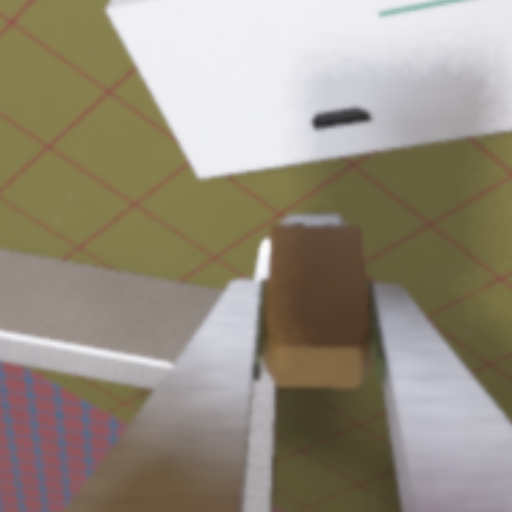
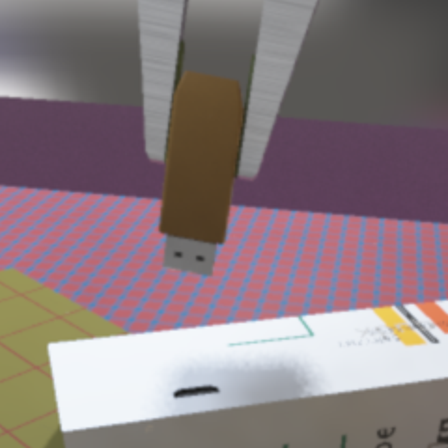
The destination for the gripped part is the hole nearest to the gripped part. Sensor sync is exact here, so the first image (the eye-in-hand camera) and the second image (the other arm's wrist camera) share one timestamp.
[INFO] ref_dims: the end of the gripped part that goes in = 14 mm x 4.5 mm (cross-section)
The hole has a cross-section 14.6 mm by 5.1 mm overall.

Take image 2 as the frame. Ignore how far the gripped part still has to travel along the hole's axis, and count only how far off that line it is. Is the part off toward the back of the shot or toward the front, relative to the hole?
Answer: Toward the back
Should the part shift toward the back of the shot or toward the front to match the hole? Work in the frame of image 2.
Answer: Toward the front
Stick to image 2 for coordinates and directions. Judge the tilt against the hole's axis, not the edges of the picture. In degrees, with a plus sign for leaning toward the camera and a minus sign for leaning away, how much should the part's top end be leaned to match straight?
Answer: +19°
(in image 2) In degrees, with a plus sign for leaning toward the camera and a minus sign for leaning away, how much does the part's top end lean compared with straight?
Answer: -19°
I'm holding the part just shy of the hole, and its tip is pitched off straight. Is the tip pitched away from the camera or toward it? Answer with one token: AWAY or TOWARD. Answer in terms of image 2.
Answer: TOWARD
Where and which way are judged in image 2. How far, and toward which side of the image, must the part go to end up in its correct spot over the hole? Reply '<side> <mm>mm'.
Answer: right 1mm
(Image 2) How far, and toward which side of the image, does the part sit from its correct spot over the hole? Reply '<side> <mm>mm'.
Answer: left 1mm
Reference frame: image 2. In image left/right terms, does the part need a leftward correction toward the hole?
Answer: No
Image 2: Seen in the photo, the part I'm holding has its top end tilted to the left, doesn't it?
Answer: No
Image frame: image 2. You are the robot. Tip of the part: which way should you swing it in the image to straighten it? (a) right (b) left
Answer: a
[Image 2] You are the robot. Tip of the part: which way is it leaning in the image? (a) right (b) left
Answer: b
